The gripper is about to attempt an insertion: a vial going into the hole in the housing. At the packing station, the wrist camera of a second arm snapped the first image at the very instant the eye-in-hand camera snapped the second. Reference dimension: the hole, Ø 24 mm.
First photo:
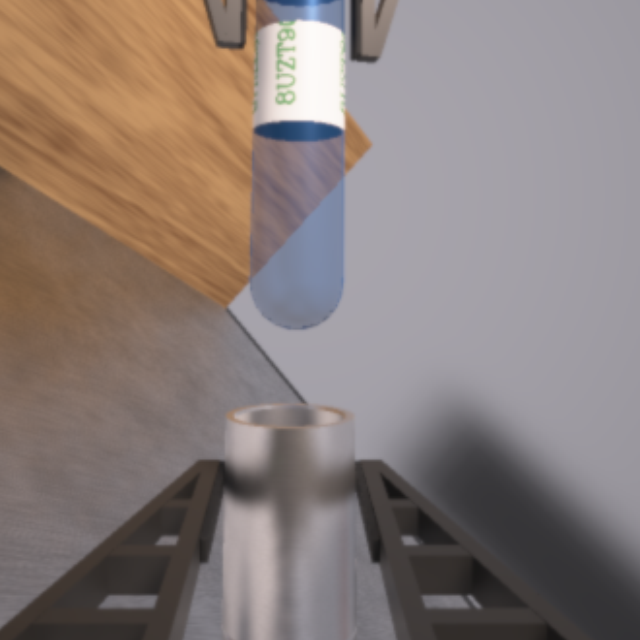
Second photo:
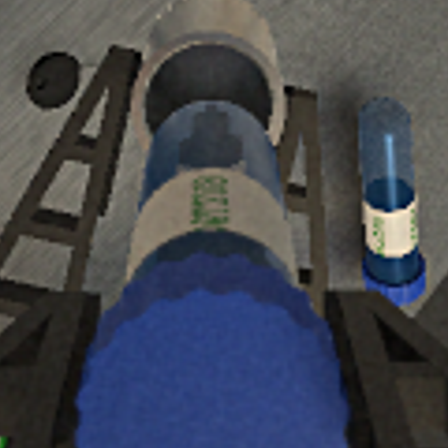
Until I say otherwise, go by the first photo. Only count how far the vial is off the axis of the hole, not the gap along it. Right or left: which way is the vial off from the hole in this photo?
It's off to the right.

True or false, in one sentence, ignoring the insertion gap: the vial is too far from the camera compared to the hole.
False, it is not too far from the camera.
